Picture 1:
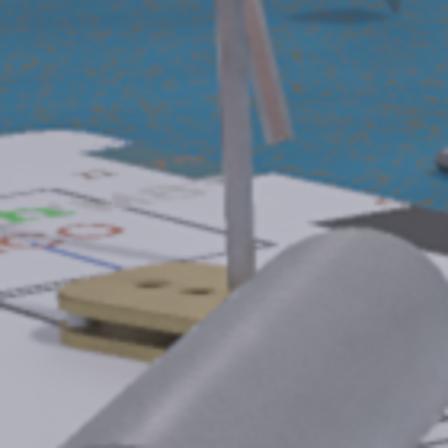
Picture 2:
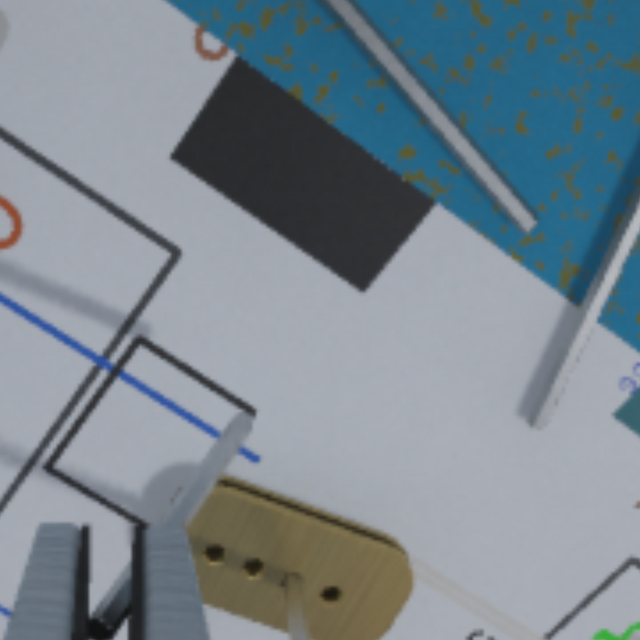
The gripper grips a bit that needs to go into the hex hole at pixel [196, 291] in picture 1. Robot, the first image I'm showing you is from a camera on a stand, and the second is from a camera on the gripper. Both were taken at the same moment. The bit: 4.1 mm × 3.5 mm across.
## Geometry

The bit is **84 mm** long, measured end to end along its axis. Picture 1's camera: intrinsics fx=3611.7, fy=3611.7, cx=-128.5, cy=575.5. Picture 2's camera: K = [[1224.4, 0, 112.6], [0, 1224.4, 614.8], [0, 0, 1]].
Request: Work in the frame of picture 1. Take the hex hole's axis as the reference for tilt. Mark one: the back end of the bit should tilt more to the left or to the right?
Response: right
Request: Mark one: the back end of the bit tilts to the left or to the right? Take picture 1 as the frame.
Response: left
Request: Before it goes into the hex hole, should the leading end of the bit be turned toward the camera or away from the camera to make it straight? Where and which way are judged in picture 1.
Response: away
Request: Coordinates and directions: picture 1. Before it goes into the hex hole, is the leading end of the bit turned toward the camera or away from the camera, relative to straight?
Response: toward
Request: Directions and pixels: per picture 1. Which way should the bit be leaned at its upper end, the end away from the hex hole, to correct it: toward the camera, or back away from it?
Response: Toward the camera
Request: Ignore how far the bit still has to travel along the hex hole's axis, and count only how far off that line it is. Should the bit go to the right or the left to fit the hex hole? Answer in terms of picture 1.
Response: It should go to the left.
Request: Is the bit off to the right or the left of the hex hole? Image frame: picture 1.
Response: It's off to the right.
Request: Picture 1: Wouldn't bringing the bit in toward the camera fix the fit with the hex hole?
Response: Yes
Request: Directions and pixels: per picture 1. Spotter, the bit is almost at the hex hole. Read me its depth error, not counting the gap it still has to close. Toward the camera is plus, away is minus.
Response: -38.9 mm
